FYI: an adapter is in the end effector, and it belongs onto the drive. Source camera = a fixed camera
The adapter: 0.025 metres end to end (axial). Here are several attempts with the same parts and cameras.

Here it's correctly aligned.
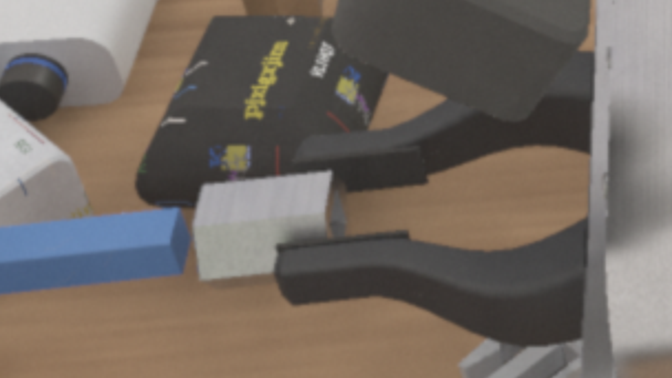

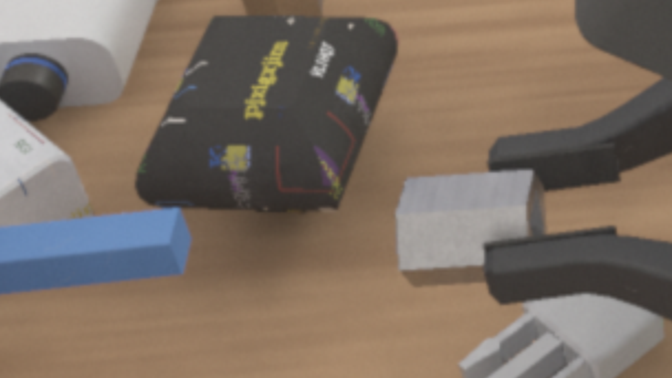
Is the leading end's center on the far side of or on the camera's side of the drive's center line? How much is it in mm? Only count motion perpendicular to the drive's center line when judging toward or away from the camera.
3.9 mm to the camera's side
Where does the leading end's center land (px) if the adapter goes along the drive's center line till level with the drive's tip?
(174, 258)

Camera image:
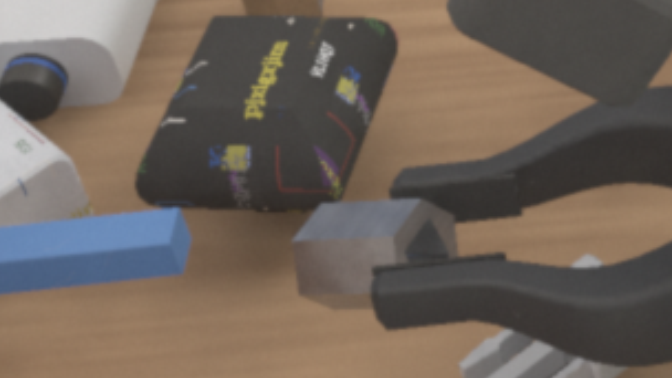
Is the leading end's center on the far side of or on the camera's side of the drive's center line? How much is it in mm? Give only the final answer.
6.1 mm to the far side
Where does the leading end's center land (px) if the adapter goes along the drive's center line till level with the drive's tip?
(191, 271)

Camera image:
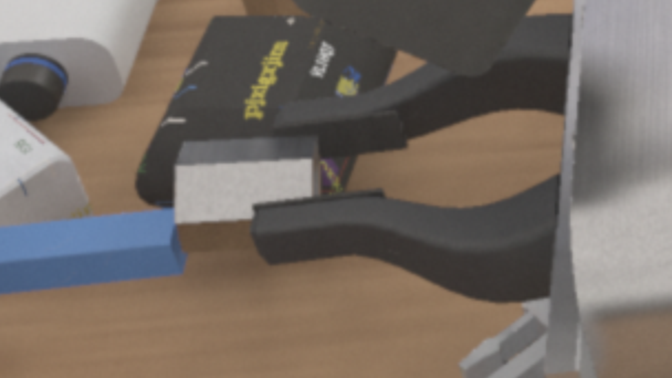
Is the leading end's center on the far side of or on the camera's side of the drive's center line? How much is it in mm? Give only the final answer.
3.9 mm to the camera's side
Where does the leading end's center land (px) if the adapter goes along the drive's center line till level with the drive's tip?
(172, 198)

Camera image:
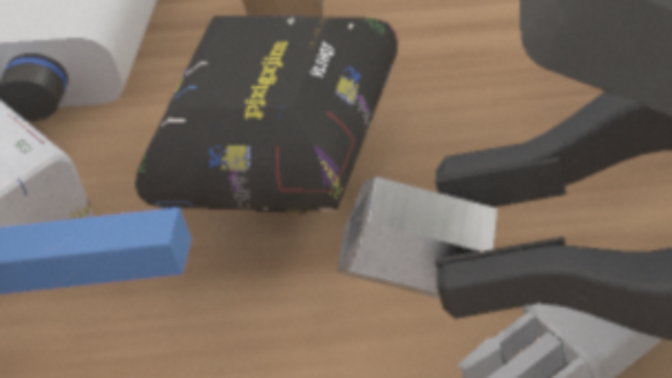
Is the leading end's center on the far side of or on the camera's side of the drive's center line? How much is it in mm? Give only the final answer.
1.4 mm to the camera's side
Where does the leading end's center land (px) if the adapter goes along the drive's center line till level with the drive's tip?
(178, 244)

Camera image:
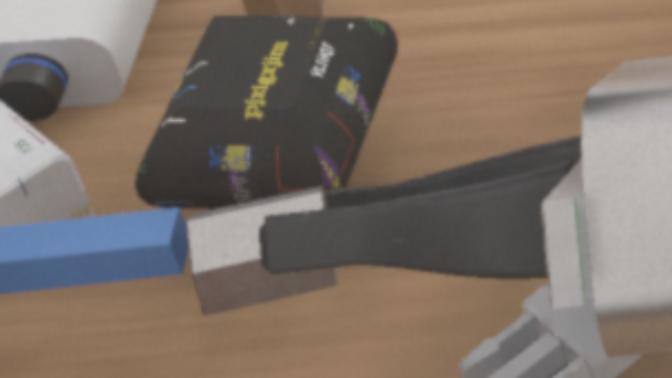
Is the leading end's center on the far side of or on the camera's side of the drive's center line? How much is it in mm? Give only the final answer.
3.5 mm to the camera's side
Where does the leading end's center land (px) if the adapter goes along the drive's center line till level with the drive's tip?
(175, 267)

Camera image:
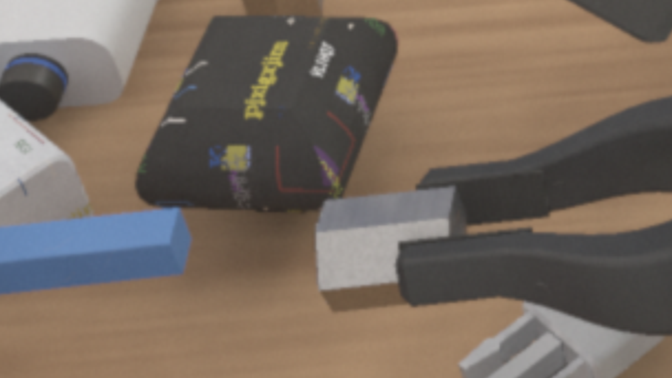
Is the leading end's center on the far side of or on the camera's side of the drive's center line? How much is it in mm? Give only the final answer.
7.5 mm to the camera's side
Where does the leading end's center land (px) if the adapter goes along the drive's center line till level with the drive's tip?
(169, 274)

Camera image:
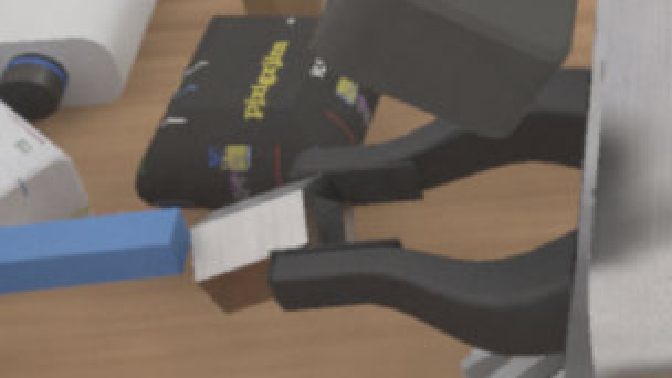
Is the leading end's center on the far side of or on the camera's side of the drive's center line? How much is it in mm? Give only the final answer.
5.6 mm to the far side
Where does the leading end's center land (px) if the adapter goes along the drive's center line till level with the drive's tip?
(190, 265)
